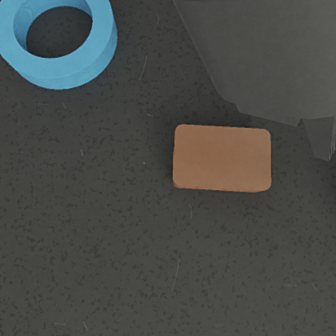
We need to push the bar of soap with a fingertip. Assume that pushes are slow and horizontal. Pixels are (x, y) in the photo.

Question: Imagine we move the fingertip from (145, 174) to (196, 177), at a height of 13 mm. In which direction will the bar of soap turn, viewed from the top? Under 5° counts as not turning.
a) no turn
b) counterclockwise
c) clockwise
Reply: b
